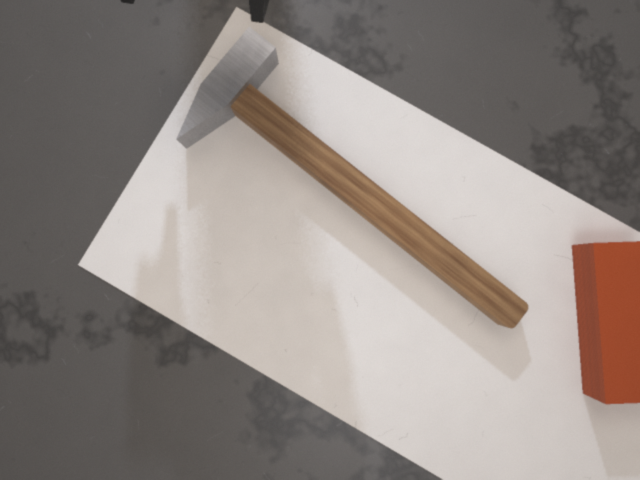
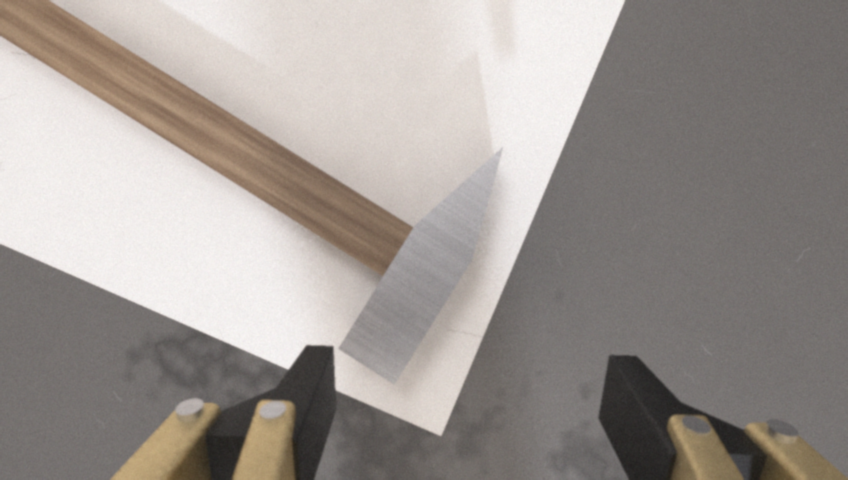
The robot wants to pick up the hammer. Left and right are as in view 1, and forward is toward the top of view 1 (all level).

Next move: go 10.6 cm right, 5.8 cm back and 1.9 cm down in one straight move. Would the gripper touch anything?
No
